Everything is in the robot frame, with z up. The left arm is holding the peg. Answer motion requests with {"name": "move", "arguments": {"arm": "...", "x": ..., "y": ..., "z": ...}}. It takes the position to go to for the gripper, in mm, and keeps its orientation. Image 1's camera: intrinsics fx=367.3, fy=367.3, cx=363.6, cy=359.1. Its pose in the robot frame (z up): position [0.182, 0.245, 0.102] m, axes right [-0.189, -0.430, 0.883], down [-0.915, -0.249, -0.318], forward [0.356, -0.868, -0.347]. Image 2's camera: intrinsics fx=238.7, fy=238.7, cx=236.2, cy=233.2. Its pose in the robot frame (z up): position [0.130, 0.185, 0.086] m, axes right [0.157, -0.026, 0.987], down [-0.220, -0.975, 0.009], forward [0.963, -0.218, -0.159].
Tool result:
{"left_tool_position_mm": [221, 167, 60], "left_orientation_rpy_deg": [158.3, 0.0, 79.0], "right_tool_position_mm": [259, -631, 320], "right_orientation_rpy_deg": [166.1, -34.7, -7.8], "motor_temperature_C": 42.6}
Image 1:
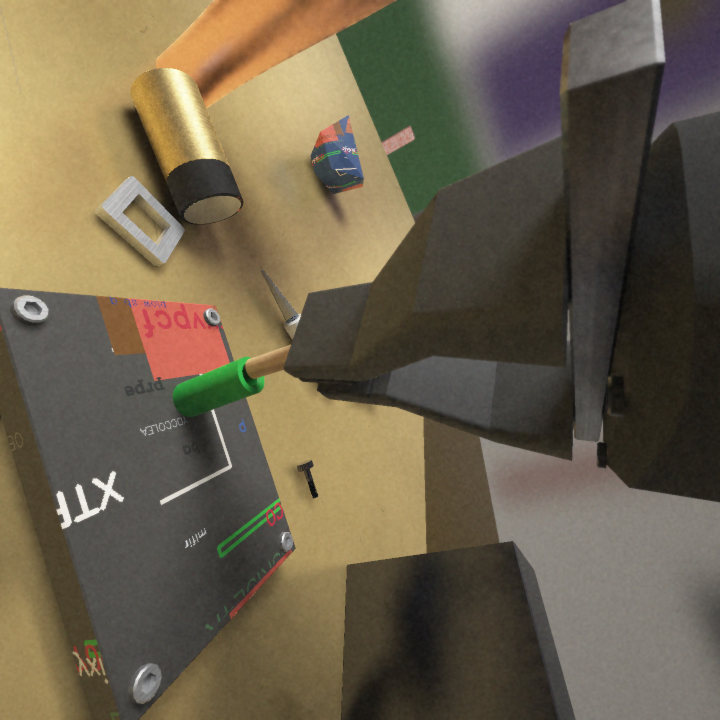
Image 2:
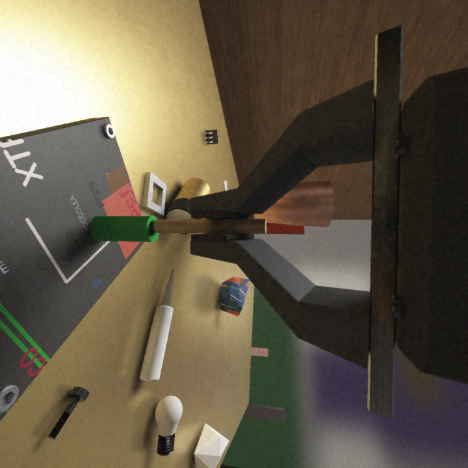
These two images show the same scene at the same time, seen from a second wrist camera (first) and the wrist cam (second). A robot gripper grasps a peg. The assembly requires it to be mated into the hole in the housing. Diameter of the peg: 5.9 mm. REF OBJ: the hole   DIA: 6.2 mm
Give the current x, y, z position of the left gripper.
[221, 167, 60]

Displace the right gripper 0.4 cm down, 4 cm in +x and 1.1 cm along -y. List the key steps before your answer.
Now at [259, -631, 320]
Move by [40, -11, -4]
x: 259 + 40 = 299
y: -631 - 11 = -642
z: 320 - 4 = 316
=> {"name": "move", "arguments": {"arm": "right", "x": 299, "y": -642, "z": 316}}

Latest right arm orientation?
[166.1, -34.7, -7.8]

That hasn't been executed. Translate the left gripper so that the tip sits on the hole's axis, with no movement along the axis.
{"name": "move", "arguments": {"arm": "left", "x": 220, "y": 166, "z": 60}}
